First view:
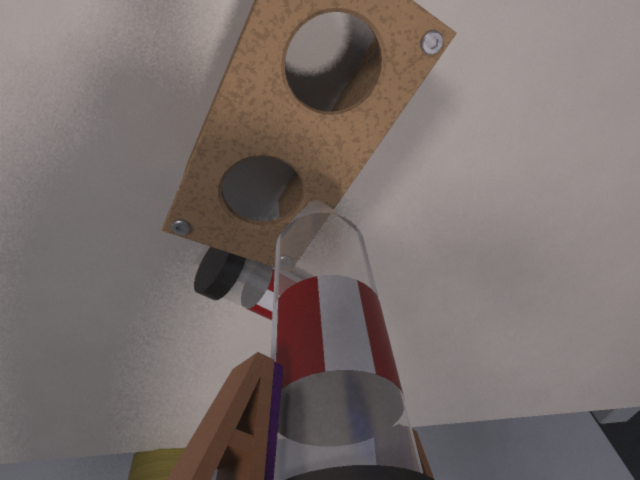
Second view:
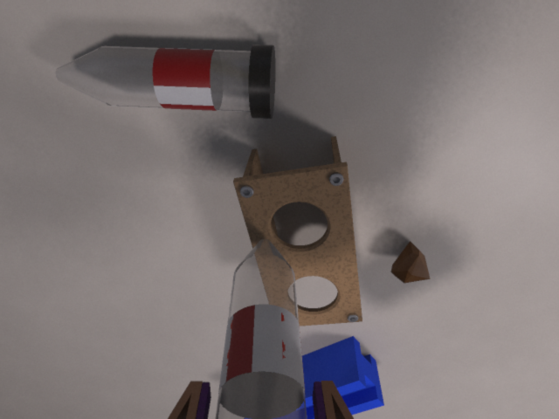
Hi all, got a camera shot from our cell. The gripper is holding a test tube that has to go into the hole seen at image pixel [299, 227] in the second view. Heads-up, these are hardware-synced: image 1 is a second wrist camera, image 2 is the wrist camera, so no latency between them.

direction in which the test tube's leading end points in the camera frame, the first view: [-0.06, -0.59, 0.80]
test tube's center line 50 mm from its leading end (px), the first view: [326, 312]
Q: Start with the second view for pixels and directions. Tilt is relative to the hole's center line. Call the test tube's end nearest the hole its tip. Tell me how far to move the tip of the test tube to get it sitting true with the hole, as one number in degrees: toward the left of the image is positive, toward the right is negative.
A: -5°
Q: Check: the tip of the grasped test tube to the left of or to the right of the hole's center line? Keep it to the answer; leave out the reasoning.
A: left
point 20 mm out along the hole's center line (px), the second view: [298, 253]
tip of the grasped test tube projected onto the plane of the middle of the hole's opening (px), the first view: [315, 202]
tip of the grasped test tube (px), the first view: [316, 208]
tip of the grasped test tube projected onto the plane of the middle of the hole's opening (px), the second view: [265, 239]
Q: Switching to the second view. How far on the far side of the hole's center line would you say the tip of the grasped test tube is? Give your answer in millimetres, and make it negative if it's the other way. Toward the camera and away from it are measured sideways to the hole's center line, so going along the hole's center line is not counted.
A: 10
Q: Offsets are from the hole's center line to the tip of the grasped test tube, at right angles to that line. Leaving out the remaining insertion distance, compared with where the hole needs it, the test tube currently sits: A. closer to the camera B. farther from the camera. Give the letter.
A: B
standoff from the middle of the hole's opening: 4 mm
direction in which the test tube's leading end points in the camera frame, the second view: [-0.02, -0.54, 0.84]
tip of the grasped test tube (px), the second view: [264, 244]
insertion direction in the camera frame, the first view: [-0.12, -0.63, 0.76]
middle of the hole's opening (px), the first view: [263, 195]
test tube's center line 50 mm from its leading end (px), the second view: [263, 326]
